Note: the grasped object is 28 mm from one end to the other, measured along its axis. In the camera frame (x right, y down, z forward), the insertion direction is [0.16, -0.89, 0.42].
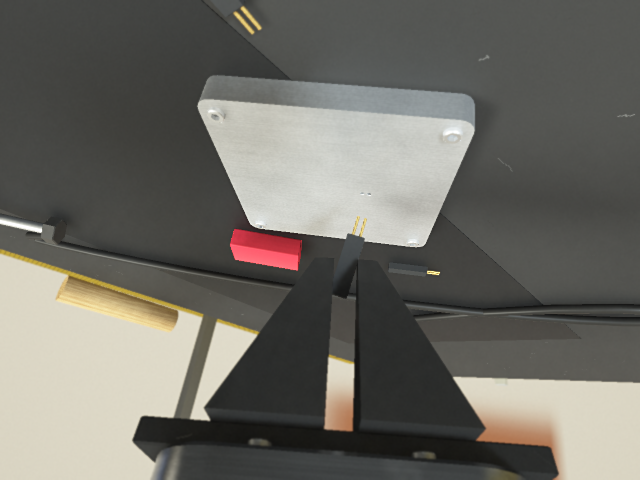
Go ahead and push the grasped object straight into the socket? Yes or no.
No. Swing the grasped object's back end 9 deg to the right and 14 deg toward the viewer, pivoting on its tip. Shift the grasped object 5 mm away from the viewer. Then guide it straight in.

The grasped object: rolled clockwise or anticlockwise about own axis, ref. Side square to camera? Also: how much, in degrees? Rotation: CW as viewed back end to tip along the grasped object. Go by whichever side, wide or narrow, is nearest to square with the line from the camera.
Unclear from this view: probably between 12 deg clockwise and 33 deg anticlockwise. I'd look again from closer, or from another side.
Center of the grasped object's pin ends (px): x=362, y=217
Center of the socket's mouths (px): x=365, y=193
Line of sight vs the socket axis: 58 deg
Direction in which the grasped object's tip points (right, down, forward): [0.31, -0.94, 0.17]
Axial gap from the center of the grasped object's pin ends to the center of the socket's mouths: 12 mm
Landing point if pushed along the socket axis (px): x=366, y=187
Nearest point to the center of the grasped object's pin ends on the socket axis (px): x=361, y=223
